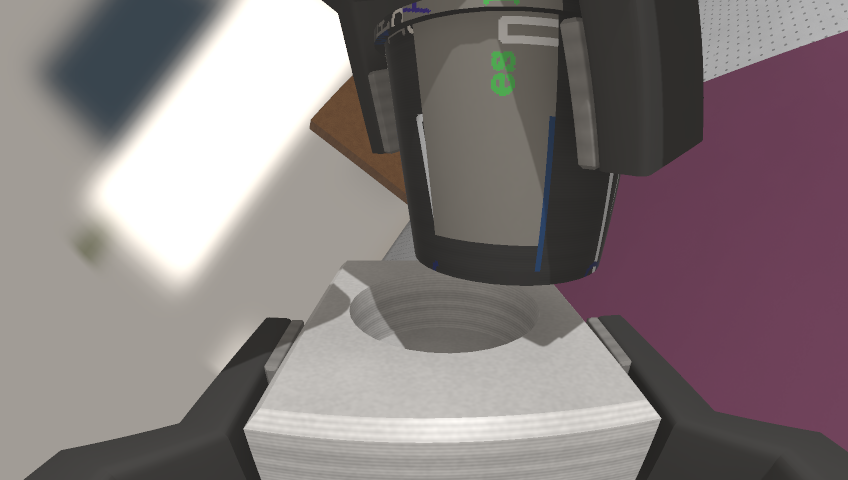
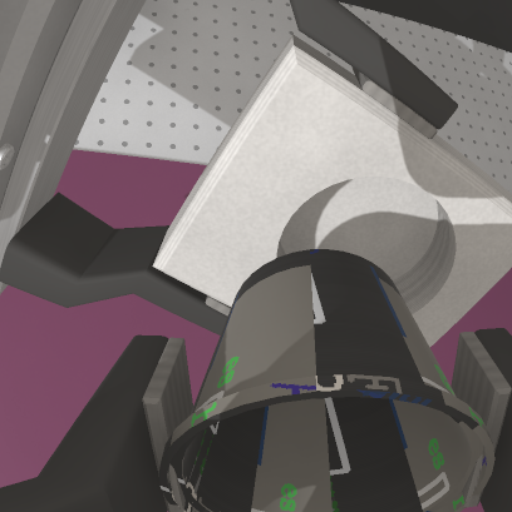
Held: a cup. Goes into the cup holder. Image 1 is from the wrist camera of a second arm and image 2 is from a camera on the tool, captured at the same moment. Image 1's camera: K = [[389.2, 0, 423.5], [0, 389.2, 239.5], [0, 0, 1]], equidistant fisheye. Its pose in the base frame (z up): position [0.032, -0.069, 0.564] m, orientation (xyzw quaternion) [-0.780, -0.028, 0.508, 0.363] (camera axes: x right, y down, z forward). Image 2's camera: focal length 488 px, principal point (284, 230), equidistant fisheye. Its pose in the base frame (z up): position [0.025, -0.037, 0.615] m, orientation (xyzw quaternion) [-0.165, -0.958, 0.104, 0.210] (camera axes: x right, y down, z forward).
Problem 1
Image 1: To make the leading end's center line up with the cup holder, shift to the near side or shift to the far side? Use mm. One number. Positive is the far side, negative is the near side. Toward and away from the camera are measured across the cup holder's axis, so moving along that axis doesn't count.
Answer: 4.1
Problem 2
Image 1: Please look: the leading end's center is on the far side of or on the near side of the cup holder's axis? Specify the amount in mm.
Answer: Near side, 4.1 mm
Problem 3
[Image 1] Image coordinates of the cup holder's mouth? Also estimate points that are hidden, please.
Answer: (444, 304)
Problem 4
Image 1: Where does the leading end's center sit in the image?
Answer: (507, 252)
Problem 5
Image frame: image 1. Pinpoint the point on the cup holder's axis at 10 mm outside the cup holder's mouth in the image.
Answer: (445, 251)
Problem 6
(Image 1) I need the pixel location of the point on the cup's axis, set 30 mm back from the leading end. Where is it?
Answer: (512, 62)
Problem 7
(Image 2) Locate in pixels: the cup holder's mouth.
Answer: (368, 260)
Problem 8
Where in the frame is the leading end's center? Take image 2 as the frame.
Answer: (317, 321)
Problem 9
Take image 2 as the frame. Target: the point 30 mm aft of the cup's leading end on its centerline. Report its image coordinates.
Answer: (327, 470)
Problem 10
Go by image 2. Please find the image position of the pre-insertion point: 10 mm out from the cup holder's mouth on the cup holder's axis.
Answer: (375, 292)
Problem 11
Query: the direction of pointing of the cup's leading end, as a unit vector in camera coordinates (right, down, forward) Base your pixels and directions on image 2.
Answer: [0.01, -0.50, 0.86]
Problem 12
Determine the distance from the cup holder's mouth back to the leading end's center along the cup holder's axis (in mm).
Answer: 11.4 mm
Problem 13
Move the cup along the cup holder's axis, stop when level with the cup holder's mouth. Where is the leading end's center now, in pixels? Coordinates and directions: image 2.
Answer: (314, 282)
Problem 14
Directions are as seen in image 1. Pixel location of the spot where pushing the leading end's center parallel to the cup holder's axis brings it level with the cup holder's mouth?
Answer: (502, 316)
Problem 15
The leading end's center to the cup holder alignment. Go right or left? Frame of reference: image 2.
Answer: Right
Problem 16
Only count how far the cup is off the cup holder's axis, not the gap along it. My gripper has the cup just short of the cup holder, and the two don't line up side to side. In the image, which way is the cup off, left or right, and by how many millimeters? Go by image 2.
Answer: Left, 10.7 mm
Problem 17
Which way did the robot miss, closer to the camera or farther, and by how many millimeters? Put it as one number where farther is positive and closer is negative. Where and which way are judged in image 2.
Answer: +3.2 mm
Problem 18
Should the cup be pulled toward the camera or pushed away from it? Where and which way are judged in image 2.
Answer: pulled
